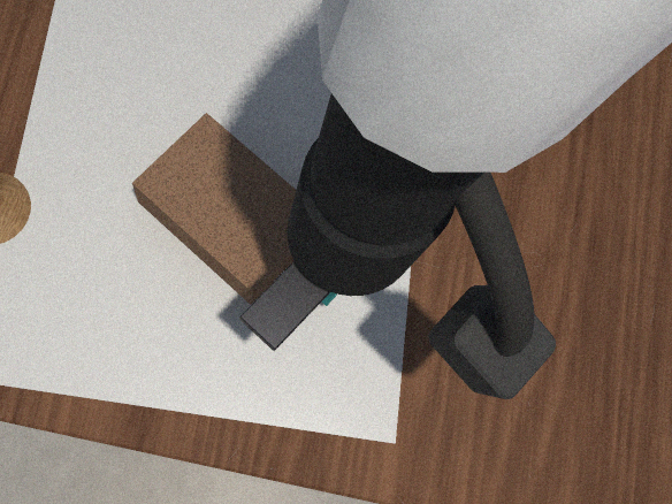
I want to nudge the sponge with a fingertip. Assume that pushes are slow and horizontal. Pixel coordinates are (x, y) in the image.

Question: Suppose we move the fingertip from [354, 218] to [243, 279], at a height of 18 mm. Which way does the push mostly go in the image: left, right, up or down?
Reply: left

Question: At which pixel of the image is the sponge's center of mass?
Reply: [228, 209]

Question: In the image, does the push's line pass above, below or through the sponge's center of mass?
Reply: Below it

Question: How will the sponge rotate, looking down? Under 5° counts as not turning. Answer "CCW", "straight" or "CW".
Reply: CW
